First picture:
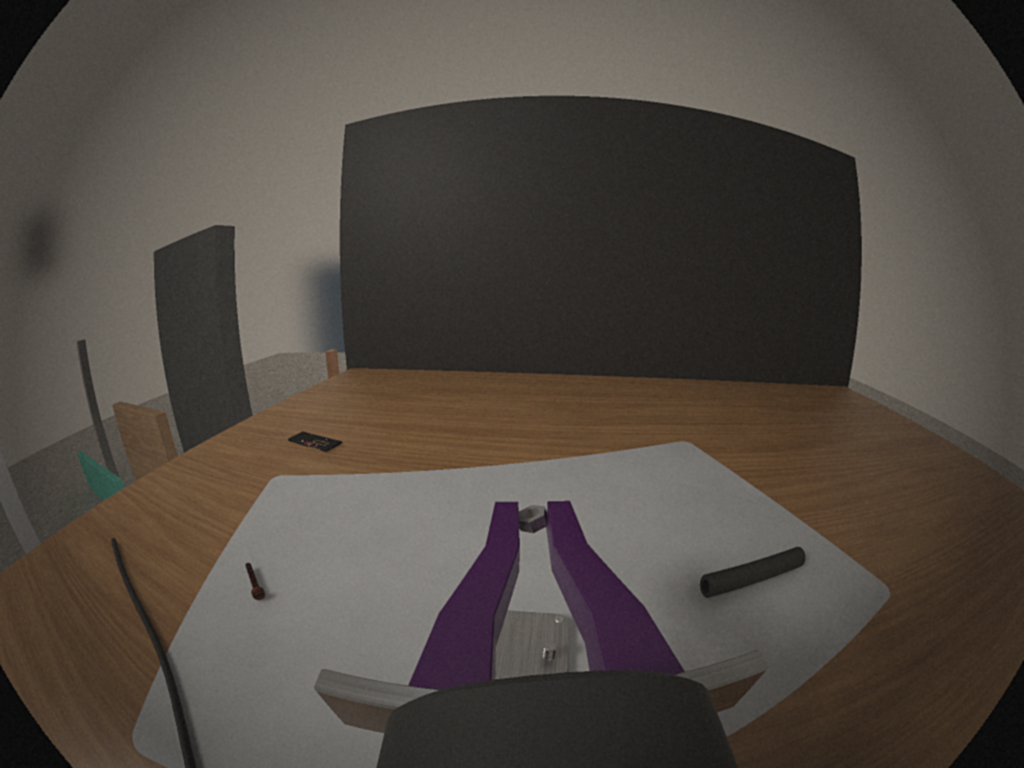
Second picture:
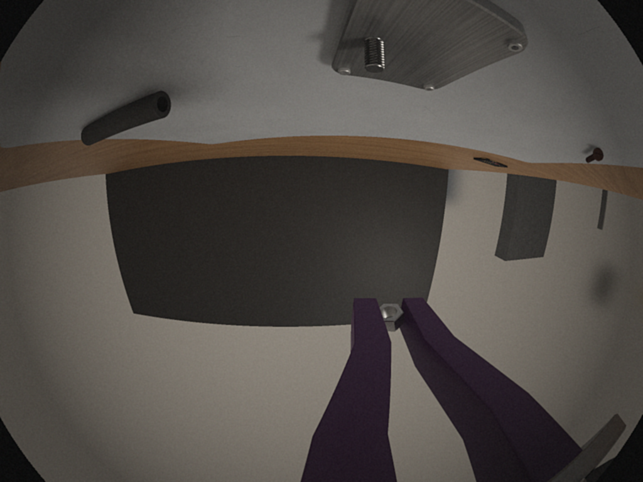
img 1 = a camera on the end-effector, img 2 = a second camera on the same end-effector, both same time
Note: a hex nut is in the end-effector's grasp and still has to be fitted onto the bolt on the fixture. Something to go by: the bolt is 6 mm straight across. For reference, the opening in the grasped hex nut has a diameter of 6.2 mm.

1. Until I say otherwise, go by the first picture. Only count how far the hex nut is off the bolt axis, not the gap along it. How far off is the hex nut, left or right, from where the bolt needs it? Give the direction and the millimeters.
10.5 mm left

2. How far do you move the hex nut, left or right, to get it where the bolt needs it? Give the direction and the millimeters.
10.5 mm right

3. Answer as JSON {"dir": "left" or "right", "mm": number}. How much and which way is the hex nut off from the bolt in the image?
{"dir": "left", "mm": 10.5}

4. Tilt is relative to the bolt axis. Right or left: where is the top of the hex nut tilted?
left

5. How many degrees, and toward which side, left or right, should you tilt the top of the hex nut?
18.0 degrees, right
